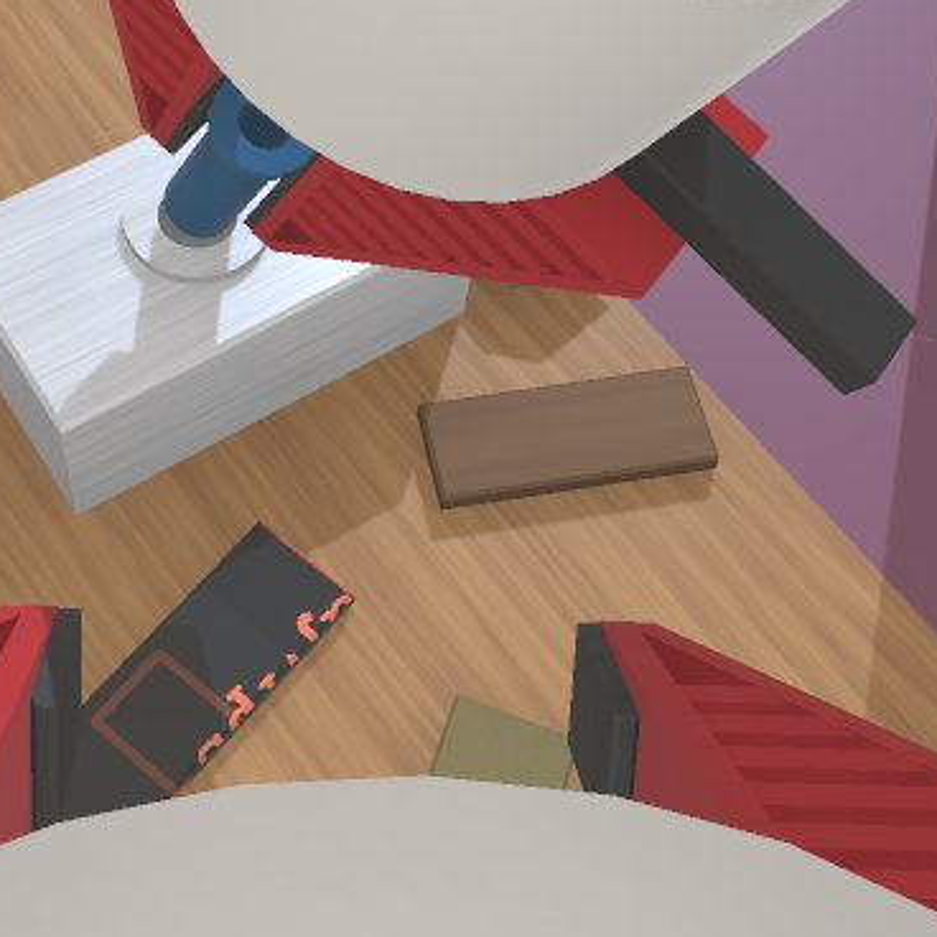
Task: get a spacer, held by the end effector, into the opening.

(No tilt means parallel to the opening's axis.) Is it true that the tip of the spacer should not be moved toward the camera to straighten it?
No

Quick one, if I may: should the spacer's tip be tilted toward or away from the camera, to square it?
Toward

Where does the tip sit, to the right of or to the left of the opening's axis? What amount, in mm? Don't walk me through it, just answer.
Right, 0.3 mm

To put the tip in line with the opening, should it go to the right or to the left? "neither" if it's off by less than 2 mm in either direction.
neither

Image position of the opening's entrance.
(198, 214)

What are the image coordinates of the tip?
(199, 203)

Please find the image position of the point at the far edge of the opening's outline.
(196, 181)

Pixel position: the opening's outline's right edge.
(238, 213)

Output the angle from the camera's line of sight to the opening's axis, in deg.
36°

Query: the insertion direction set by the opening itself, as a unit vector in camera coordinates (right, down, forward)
[-0.01, 0.50, 0.87]

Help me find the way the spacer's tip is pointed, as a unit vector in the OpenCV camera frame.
[-0.31, 0.25, 0.92]

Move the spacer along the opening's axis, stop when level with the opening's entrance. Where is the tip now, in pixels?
(200, 212)
